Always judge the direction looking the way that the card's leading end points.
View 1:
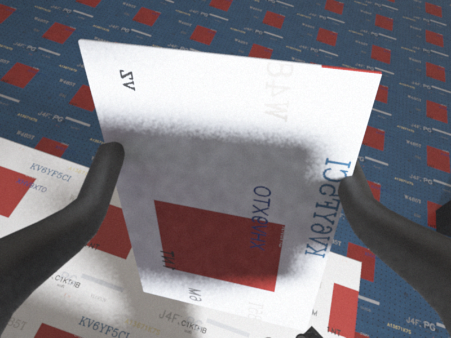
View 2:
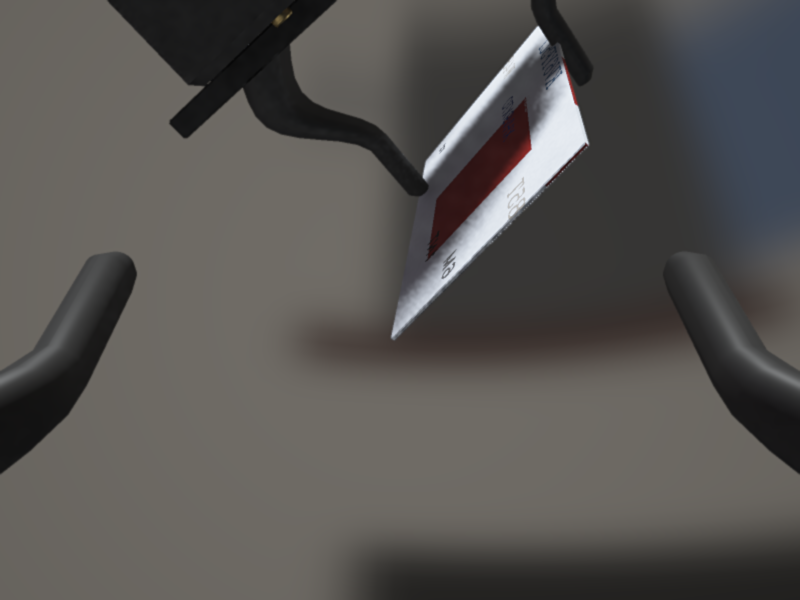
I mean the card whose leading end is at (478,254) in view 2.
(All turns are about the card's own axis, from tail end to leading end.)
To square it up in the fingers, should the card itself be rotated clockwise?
no
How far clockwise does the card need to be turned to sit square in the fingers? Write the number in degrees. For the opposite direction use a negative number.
-14.6
